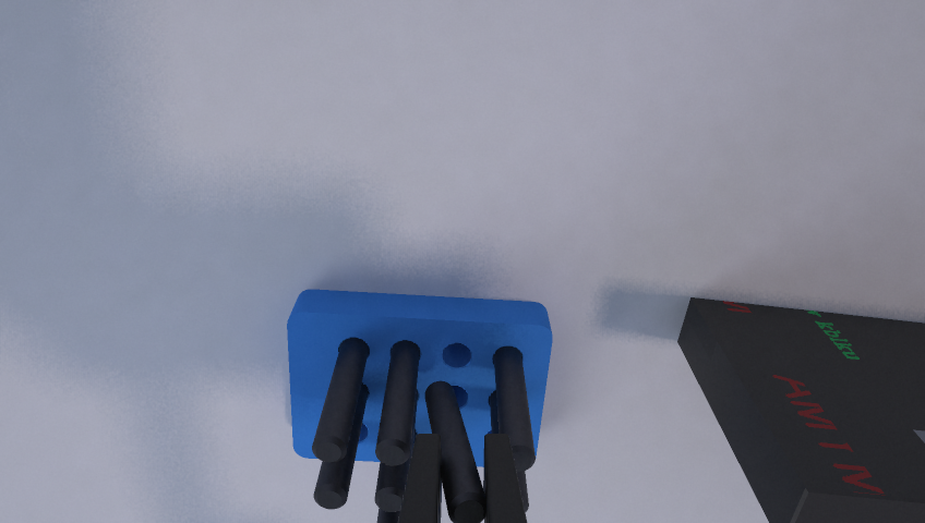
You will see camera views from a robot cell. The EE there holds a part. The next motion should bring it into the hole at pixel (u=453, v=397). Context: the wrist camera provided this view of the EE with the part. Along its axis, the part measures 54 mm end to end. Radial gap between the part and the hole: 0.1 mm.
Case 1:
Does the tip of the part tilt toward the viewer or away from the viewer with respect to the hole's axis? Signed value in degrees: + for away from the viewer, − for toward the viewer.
11
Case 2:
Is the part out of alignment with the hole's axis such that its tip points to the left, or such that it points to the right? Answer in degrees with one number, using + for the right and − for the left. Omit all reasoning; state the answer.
-8
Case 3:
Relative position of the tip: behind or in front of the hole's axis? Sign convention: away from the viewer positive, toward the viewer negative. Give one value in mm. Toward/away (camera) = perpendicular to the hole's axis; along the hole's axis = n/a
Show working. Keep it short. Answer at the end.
Tip at (439, 393), hole at (453, 397)
Gap along the axis ≈ 14.0 mm
Pushed straight in, it lands at (440, 363)
Its miss has a component of 33.8 px toward the viewer
Scale that way ≈ 2.82 px/mm
Offset = 33.8 / 2.82 = 12.0 mm
=> -12.0
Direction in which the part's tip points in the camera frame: [-0.14, -0.26, 0.95]
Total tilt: 13 degrees
